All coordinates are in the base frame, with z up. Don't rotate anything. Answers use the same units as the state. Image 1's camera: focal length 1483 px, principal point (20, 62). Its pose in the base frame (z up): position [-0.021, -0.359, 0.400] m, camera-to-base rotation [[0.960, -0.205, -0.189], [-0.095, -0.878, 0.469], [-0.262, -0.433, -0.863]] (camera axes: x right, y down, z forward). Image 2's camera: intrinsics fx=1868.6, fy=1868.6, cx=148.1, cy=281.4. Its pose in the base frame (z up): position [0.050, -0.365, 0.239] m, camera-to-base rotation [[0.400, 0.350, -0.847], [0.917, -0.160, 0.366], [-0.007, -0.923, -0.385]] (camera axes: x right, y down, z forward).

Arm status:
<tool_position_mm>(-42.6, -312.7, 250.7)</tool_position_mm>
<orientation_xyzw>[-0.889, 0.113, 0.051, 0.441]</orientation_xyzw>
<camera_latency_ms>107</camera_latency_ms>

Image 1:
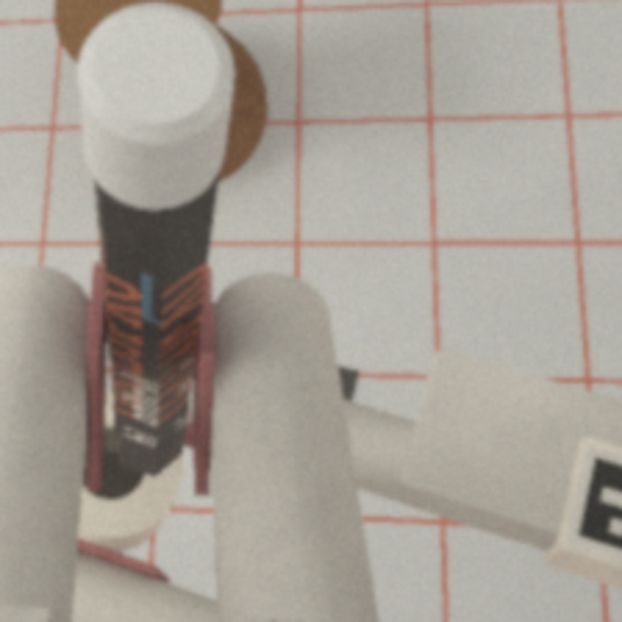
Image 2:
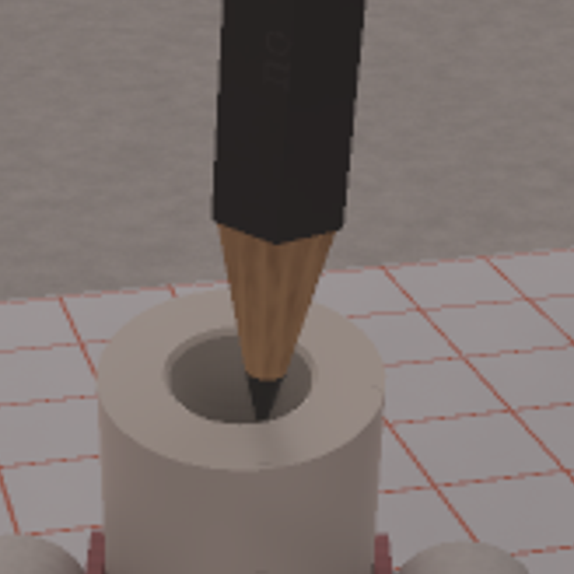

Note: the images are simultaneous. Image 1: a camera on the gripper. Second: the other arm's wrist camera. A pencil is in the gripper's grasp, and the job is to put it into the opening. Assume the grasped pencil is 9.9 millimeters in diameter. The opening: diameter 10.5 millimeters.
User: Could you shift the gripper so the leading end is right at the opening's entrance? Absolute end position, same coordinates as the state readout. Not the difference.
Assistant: (-47.8, -311.9, 251.7)
